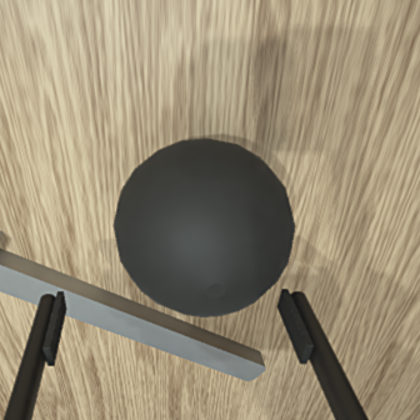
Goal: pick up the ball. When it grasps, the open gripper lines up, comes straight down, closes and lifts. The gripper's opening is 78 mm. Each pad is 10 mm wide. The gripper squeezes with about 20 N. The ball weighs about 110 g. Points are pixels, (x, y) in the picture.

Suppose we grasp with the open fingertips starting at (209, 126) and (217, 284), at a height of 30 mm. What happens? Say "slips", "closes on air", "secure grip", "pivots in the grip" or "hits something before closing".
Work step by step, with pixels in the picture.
Way in: clear.
The fingers overlap it by 39 mm from their tips.
Width at the pads: 68 mm
Once gripped, the pads press on it head-on.
Weight: about 110 g
Center of mass: (200, 225), 6 mm horizontally from the middle of where it's gripped
The pads can hold that.
Answer: secure grip
